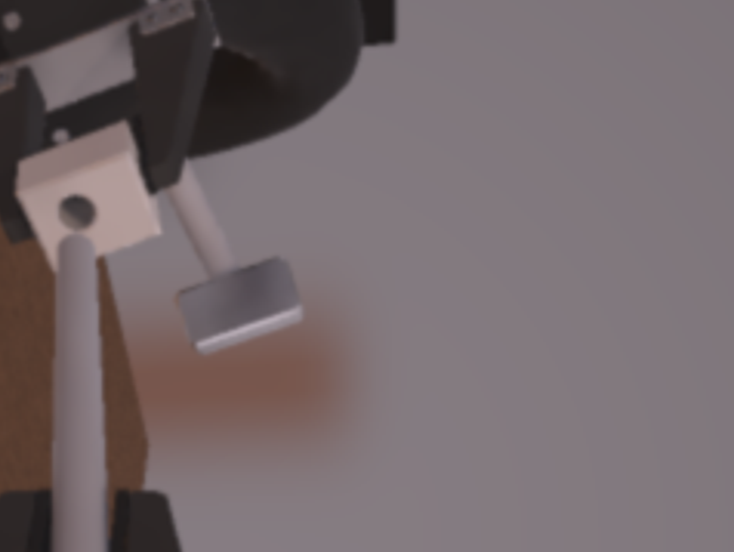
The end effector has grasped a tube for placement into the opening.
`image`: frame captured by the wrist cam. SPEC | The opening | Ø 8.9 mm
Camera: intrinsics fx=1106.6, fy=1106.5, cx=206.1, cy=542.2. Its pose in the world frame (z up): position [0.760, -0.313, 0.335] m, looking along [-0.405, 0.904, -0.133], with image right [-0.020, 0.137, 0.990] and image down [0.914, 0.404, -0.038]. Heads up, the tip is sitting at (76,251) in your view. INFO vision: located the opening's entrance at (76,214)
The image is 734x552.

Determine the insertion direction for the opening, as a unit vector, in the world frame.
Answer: [-0.89, 0.43, -0.17]

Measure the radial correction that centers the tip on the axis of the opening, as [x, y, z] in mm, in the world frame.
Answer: [0.0, 0.0, 0.1]

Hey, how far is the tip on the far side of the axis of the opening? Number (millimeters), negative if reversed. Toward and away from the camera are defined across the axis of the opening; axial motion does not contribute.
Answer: 0.1

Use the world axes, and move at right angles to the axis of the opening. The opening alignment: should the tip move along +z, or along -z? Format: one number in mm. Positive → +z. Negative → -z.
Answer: 0.1

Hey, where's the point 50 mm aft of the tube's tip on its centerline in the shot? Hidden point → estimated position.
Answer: (77,363)

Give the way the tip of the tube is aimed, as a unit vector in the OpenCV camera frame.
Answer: [-0.10, -0.63, 0.77]

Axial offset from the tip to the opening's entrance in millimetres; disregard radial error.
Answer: 20.7 mm

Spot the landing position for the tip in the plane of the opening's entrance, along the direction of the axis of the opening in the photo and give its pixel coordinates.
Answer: (76,214)
